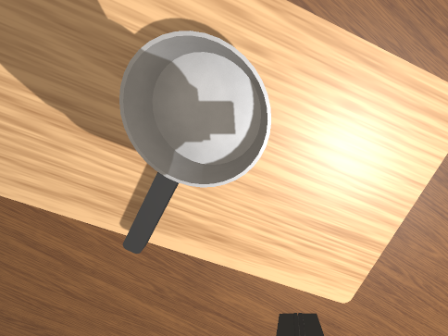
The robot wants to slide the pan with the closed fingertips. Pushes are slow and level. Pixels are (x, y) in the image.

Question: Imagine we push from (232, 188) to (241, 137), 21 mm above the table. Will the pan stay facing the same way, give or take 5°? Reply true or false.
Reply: false
